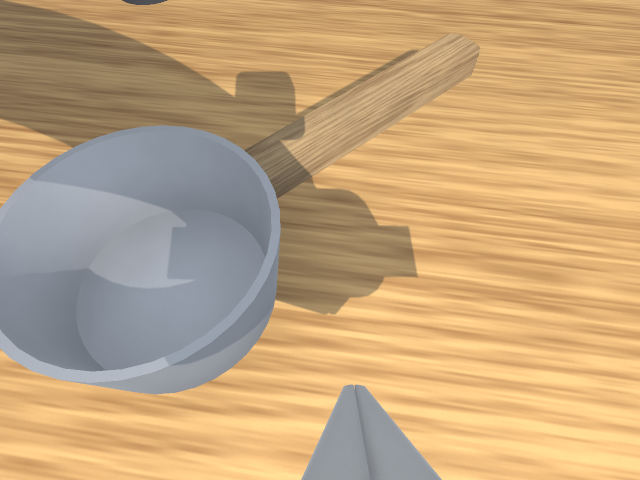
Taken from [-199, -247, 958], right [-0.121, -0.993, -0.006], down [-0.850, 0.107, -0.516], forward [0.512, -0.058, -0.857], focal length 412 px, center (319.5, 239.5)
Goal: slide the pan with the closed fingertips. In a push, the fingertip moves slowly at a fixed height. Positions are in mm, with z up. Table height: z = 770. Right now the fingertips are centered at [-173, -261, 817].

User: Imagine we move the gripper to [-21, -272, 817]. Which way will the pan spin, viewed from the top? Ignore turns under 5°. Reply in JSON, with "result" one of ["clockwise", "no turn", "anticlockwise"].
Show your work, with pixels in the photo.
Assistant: The push goes from [354, 390] to [327, 81].
In the photo, it goes mostly up.
The center of mass is at [185, 253]. Projected to the push's height, it's at [168, 224].
The push's line passes right of the center of mass.
Pushing up, right of the center of mass, turns it counterclockwise.
Answer: {"result": "anticlockwise"}

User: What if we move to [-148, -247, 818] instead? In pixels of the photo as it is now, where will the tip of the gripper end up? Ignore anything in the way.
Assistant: [302, 321]

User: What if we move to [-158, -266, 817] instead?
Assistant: [361, 342]

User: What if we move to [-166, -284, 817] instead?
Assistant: [417, 359]

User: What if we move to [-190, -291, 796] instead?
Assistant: [443, 441]
